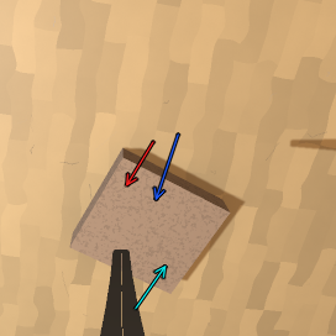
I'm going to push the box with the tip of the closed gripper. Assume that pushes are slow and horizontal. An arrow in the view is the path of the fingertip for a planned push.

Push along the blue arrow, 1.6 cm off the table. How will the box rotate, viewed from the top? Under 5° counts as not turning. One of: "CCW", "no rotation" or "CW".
no rotation
